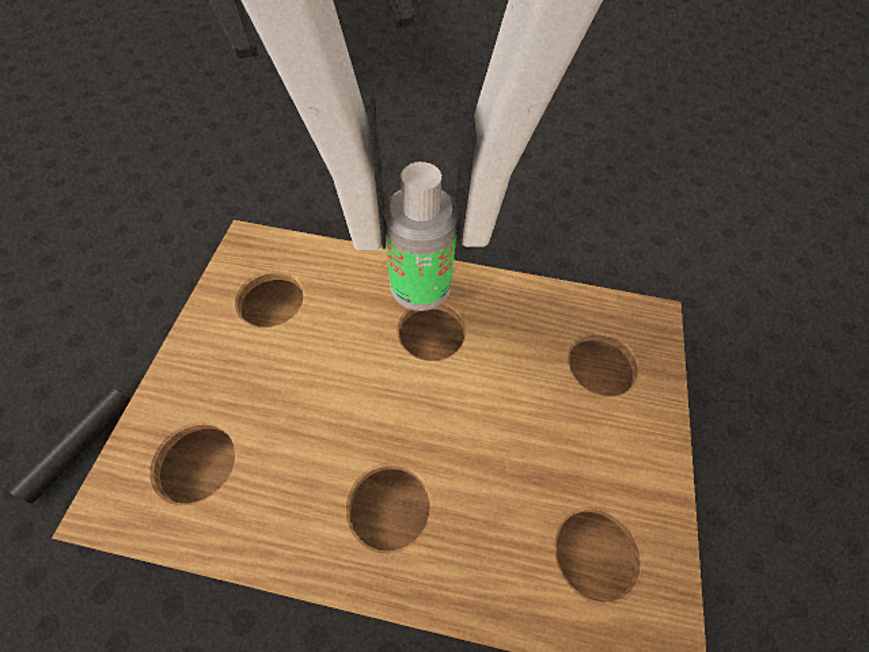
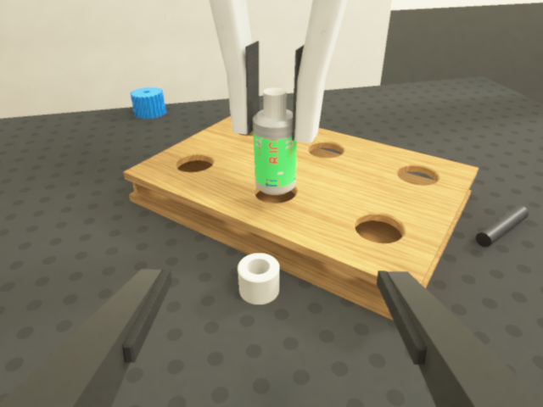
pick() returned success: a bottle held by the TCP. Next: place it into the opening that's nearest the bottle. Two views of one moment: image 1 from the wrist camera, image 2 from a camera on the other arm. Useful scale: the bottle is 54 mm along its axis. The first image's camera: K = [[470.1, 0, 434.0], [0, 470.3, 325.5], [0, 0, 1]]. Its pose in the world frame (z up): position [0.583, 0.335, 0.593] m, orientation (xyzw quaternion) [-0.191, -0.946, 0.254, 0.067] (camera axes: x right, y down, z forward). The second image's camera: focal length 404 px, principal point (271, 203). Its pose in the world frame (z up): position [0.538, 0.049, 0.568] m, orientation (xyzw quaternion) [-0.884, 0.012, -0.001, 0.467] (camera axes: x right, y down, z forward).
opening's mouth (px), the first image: (432, 329)
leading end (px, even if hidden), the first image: (420, 288)
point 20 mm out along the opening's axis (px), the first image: (433, 301)
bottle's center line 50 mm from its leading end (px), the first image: (421, 187)
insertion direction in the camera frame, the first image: [-0.03, 0.51, 0.86]
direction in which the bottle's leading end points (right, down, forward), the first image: [-0.03, 0.51, 0.86]
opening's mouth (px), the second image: (275, 190)
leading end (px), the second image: (275, 185)
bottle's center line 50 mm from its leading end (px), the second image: (274, 99)
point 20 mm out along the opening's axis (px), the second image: (275, 161)
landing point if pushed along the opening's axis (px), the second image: (275, 202)
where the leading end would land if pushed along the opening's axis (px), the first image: (420, 304)
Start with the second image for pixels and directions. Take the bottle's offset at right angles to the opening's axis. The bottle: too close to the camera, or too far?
Too close
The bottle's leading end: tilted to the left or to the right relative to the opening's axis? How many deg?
0°
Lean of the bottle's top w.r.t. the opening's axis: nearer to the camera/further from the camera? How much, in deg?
0°
